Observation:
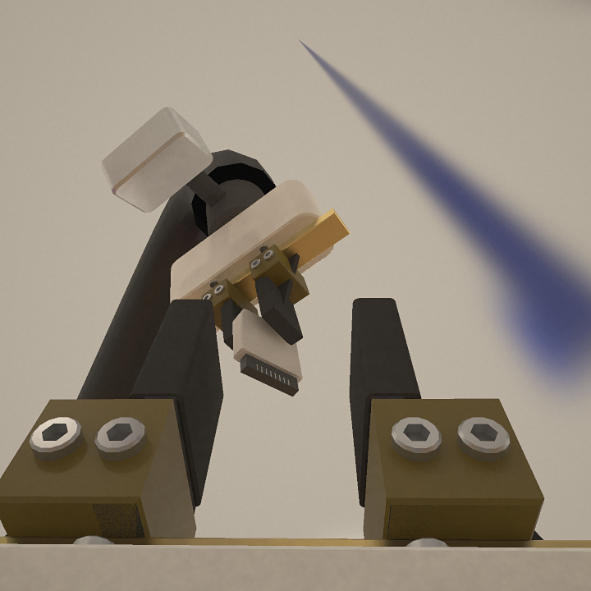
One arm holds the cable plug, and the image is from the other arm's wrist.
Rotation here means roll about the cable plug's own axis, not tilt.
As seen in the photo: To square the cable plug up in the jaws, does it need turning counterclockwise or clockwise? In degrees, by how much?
Clockwise, 17.8°
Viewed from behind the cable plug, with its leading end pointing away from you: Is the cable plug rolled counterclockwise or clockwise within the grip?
Clockwise
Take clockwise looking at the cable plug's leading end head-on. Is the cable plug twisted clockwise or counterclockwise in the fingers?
Counterclockwise
